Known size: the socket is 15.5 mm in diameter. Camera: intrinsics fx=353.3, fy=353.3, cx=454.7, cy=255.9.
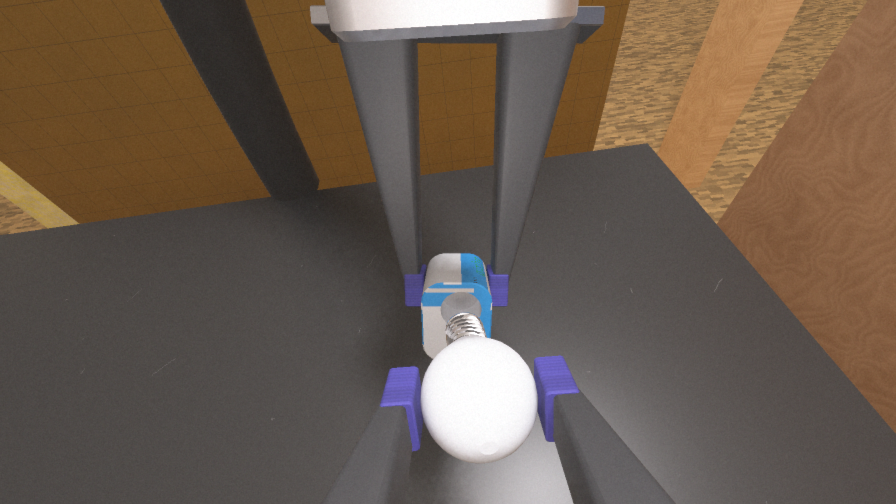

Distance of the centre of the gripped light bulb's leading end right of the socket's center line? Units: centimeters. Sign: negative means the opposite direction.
0.1

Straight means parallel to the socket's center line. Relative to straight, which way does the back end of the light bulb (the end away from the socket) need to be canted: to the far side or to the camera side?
Camera side

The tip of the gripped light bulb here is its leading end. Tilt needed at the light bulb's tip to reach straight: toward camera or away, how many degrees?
Away, 3.2°

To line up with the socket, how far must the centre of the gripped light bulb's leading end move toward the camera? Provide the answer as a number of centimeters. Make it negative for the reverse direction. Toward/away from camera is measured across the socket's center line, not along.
0.3

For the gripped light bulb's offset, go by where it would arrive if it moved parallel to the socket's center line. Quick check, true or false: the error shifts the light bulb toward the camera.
False

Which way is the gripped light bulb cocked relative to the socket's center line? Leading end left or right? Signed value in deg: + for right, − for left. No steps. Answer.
-5.7

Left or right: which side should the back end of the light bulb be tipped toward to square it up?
Left
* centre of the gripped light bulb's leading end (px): (464, 327)
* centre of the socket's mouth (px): (461, 310)
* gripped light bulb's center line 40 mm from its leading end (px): (483, 418)
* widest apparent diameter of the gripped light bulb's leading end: 37 px
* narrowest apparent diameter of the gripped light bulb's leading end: 30 px
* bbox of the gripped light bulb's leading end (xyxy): [445, 311, 482, 342]
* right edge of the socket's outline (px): (481, 309)
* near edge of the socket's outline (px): (460, 291)
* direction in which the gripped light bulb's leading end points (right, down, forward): [-0.10, -0.40, 0.91]

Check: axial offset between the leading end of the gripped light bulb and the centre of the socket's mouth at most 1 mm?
no
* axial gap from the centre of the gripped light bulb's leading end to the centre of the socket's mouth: 0.8 cm
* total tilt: 6.5 degrees
